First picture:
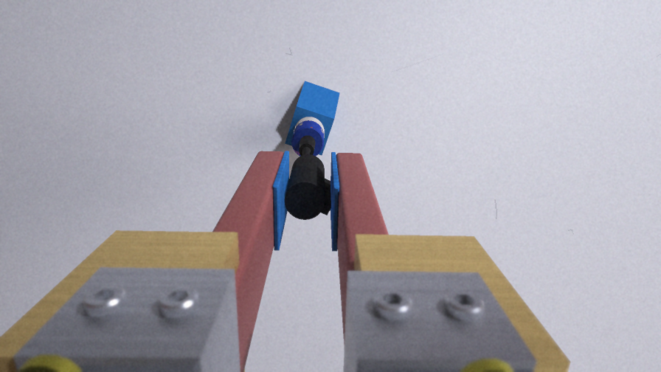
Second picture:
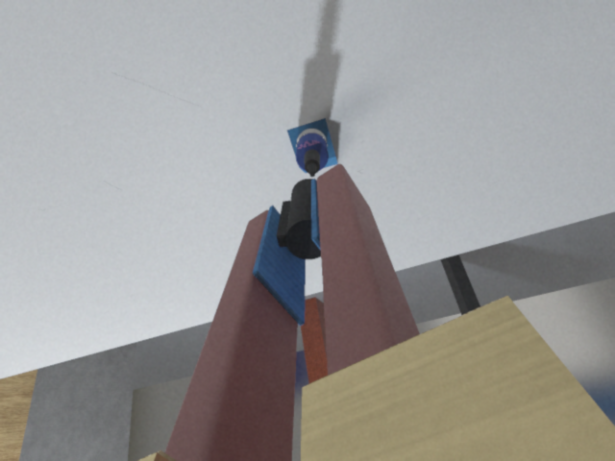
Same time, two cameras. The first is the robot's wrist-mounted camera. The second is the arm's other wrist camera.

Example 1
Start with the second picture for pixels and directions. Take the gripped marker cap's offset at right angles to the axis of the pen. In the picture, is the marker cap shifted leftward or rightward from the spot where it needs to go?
It's shifted leftward.
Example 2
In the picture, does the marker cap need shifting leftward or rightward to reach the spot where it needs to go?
It needs shifting rightward.
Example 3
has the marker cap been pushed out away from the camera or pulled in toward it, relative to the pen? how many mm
pushed out away from the camera, 1.0 mm
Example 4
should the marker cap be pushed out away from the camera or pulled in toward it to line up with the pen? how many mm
pulled in toward the camera, 1.0 mm
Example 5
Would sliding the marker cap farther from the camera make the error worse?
Yes
